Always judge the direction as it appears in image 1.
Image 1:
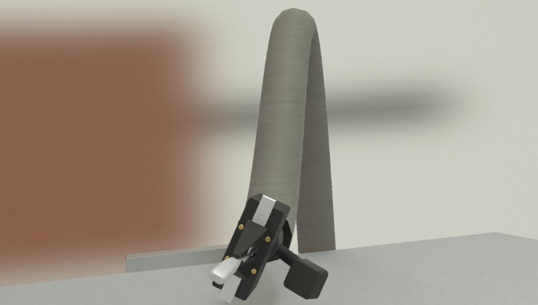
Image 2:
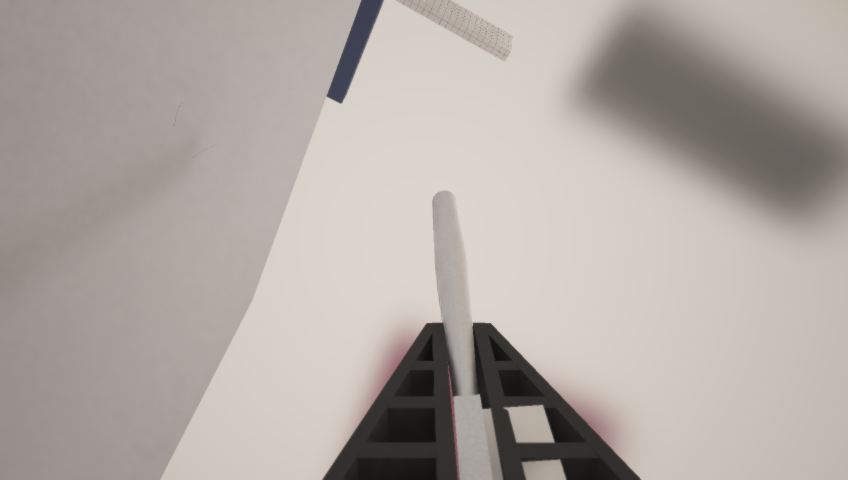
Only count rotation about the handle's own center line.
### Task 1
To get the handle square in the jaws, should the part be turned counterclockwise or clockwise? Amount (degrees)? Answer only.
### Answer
5° counterclockwise
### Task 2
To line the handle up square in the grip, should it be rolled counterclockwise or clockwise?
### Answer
Counterclockwise
